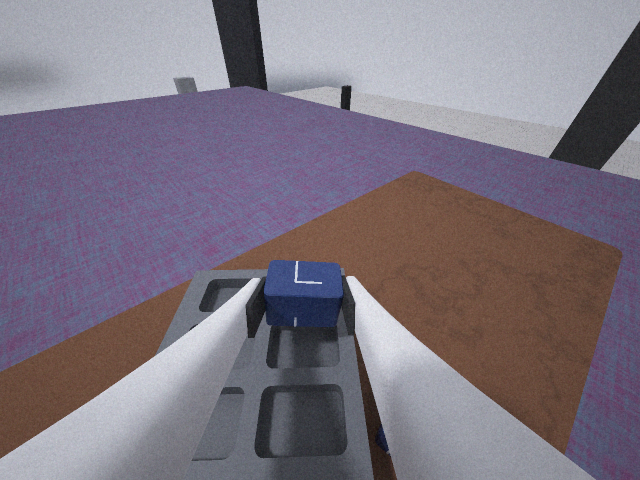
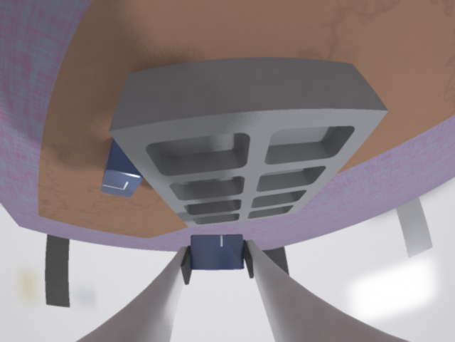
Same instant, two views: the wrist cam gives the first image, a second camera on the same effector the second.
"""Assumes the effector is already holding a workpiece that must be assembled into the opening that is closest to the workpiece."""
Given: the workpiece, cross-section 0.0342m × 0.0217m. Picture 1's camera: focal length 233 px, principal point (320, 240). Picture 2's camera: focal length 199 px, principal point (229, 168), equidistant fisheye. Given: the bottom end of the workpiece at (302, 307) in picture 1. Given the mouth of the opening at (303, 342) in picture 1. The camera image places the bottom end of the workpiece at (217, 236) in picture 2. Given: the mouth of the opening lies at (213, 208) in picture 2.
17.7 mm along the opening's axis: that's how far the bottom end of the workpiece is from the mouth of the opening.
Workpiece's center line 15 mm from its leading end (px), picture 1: (304, 288)
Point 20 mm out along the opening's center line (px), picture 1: (301, 323)
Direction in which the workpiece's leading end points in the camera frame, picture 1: [-0.10, 0.79, 0.61]
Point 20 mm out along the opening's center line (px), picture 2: (216, 237)
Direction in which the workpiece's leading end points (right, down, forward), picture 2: [-0.03, -0.91, 0.42]
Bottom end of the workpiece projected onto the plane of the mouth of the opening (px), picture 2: (214, 212)
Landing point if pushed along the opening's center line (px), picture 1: (303, 325)
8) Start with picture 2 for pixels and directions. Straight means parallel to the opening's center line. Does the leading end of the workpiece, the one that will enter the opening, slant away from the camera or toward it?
toward
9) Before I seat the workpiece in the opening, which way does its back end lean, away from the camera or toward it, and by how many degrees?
Away from the camera, by 4 degrees.
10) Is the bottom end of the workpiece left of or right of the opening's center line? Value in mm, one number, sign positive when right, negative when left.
0.6
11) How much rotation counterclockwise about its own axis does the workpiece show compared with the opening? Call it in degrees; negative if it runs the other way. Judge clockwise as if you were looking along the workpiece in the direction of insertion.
0
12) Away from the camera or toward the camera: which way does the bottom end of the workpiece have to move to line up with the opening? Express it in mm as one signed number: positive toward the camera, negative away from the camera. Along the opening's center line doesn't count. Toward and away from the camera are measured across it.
9.8
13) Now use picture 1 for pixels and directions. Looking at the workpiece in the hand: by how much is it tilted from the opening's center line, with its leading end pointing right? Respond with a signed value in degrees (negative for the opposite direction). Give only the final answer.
-6
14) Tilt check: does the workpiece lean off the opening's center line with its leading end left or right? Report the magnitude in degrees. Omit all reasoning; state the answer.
6 deg left
